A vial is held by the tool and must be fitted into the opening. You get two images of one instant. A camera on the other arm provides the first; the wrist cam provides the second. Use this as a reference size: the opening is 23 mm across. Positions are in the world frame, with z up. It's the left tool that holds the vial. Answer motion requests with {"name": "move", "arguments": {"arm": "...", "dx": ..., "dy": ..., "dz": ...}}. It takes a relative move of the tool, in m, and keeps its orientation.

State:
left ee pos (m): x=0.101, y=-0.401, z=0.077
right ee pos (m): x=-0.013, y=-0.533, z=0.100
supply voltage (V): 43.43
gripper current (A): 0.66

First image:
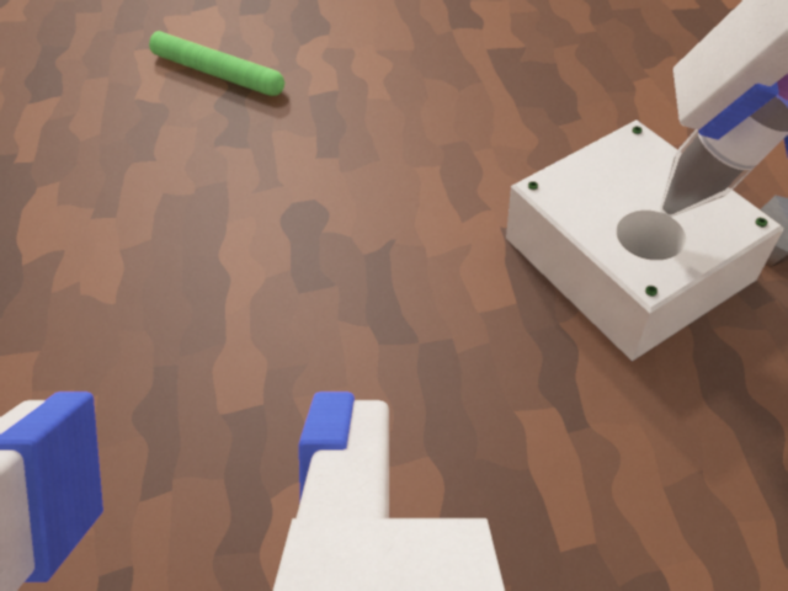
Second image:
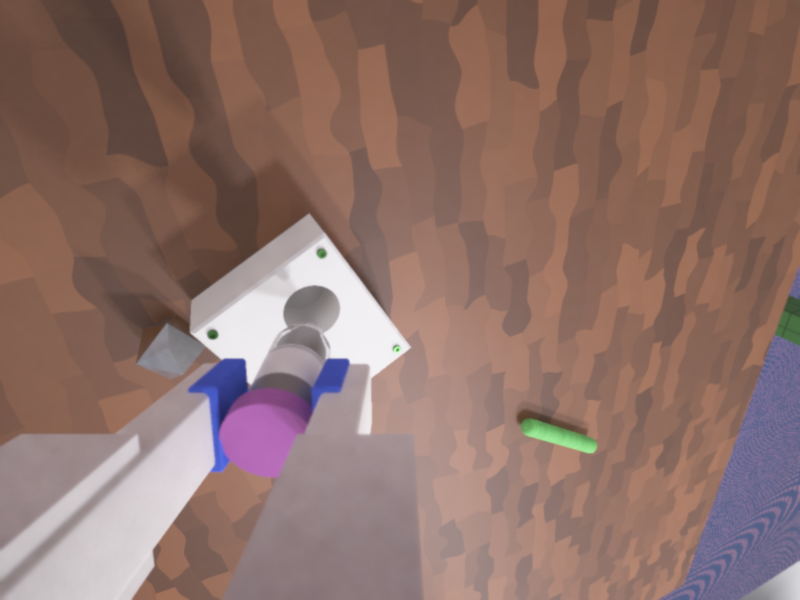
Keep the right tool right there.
{"name": "move", "arguments": {"arm": "right", "dx": 0.000, "dy": 0.000, "dz": 0.000}}
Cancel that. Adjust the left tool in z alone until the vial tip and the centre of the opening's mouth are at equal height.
{"name": "move", "arguments": {"arm": "left", "dx": 0.000, "dy": 0.000, "dz": -0.011}}
